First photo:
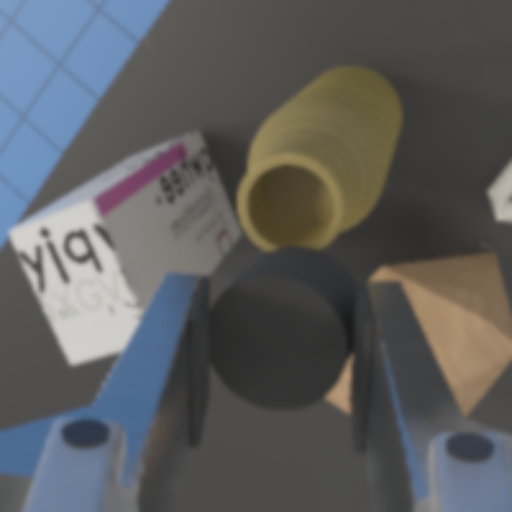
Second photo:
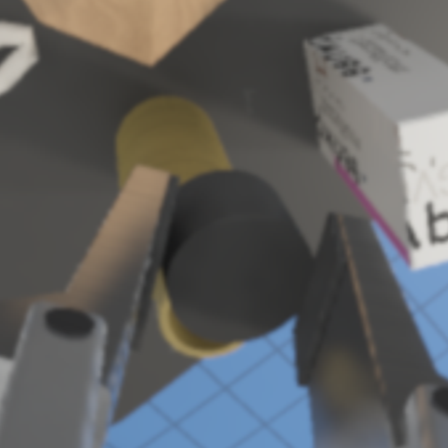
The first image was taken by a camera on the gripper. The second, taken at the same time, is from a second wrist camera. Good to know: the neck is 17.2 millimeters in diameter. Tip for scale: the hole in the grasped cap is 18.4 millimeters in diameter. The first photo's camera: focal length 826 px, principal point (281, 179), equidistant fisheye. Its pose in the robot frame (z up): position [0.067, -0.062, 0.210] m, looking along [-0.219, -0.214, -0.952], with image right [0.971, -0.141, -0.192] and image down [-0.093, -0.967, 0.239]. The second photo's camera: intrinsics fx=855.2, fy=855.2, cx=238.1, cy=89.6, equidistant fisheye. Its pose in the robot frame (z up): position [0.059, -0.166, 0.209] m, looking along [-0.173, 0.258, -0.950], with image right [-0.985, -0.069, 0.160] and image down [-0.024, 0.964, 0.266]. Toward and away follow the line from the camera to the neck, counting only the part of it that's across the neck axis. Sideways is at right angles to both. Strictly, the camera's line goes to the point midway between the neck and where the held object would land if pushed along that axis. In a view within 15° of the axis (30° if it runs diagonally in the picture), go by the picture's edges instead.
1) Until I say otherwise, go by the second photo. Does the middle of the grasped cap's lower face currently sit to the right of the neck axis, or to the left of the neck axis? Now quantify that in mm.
6 mm right
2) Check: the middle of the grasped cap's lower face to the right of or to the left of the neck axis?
Right
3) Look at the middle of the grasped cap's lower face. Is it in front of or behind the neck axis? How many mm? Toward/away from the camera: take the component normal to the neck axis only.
16 mm in front
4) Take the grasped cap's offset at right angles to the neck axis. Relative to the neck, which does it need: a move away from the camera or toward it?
away
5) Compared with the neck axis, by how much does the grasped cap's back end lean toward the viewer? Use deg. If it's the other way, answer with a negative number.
-4
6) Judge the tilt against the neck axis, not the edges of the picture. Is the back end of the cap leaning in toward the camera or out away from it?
away
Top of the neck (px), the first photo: (290, 207)
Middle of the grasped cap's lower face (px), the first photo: (299, 308)
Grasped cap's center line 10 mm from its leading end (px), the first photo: (283, 331)
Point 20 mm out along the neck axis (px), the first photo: (262, 247)
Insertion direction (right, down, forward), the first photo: [0.19, -0.24, 0.95]
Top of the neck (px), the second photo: (210, 315)
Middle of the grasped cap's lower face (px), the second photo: (221, 230)
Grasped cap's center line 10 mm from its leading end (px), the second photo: (234, 262)
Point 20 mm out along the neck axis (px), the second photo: (228, 384)
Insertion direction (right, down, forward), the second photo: [-0.16, -0.27, 0.95]
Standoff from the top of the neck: 2 mm
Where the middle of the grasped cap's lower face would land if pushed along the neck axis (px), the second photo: (219, 226)
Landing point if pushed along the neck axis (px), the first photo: (301, 304)
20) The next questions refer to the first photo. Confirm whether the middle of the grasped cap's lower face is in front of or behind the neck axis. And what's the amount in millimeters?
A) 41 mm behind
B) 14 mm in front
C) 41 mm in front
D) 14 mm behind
D
